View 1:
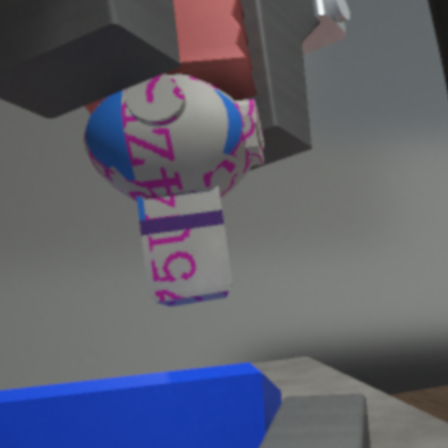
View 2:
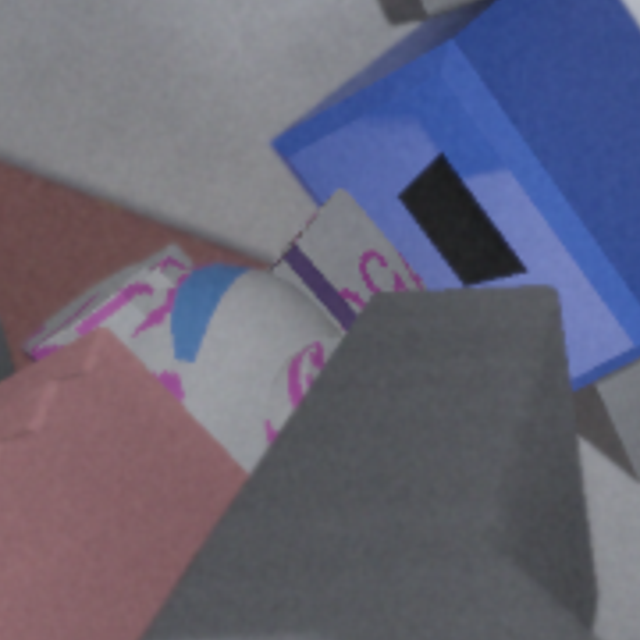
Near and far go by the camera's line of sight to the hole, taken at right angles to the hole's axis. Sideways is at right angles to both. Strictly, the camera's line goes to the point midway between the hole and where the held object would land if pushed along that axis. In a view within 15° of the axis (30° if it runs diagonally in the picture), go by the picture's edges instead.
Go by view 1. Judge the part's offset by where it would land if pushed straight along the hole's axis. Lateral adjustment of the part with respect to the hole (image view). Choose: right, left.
Left
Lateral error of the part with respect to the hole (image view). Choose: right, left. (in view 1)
Right
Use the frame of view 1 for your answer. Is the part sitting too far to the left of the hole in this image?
No
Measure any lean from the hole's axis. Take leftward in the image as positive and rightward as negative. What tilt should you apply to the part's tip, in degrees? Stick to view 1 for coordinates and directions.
5°
